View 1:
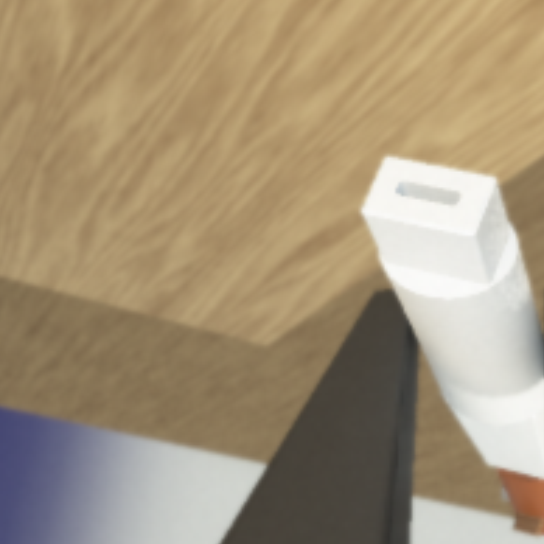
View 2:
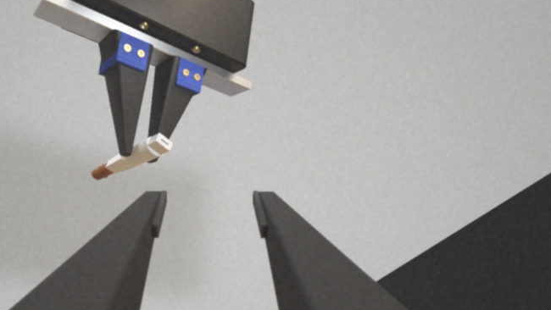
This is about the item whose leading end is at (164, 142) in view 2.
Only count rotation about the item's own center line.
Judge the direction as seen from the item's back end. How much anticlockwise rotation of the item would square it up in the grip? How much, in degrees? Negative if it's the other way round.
-18.7
